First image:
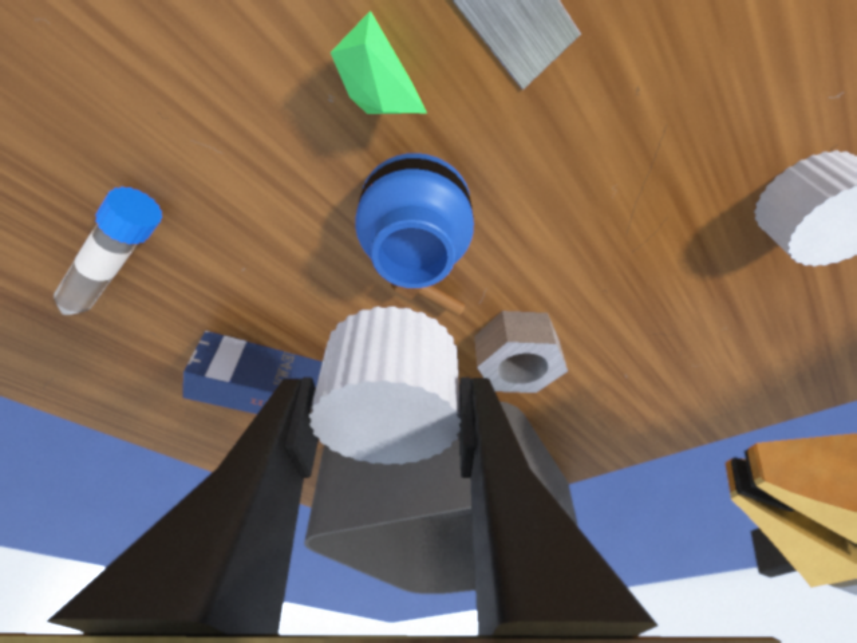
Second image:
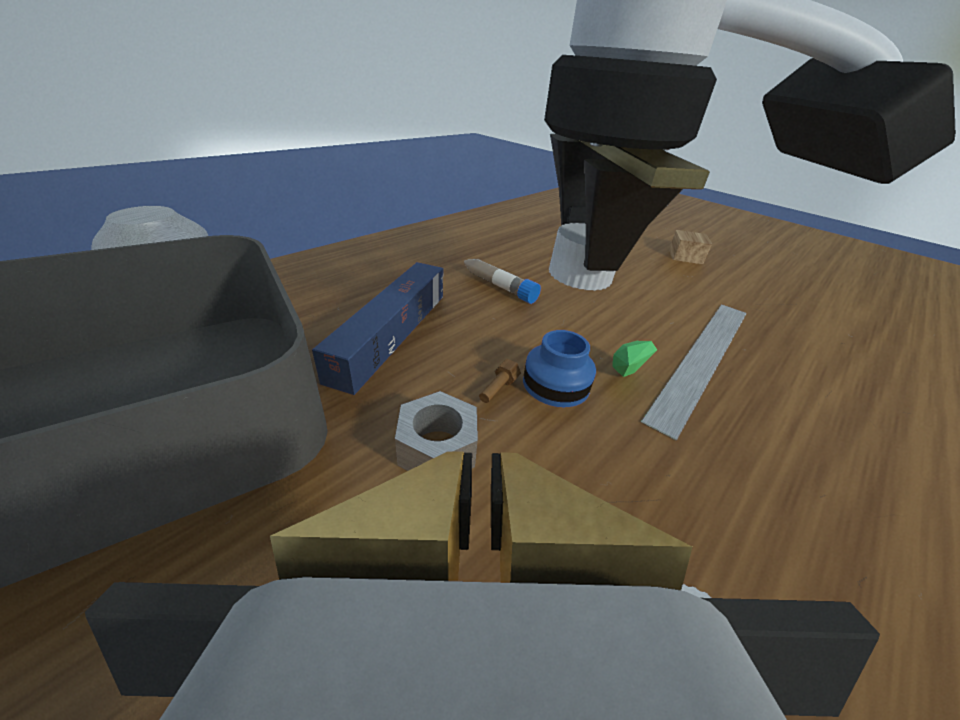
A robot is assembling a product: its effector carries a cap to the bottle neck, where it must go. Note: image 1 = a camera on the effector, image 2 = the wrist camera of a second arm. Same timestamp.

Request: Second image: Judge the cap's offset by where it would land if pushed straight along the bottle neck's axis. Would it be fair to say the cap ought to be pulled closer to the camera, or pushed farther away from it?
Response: pulled

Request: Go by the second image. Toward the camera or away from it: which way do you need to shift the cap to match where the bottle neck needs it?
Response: Toward
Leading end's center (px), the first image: [392, 354]
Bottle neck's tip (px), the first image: [412, 257]
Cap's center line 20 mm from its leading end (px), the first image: [386, 420]
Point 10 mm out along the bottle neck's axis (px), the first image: [411, 276]
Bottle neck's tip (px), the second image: [566, 342]
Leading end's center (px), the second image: [580, 274]
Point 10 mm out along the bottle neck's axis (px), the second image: [569, 328]
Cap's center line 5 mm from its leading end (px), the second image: [582, 266]
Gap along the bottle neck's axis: 41.8 mm
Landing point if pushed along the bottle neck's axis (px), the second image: [564, 338]
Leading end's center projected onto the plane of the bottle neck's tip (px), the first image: [401, 257]

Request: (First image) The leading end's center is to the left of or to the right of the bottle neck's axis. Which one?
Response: Left

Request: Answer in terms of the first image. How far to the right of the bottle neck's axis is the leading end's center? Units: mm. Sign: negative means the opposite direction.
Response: -3.9

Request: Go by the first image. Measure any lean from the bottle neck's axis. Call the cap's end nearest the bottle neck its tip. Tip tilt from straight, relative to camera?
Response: 2° away from the camera.
